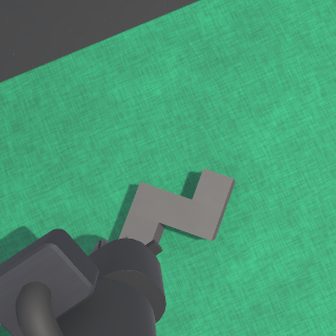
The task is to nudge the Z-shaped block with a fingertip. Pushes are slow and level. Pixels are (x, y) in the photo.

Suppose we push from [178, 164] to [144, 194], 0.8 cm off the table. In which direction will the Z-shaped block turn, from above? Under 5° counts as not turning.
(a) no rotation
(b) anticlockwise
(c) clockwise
b
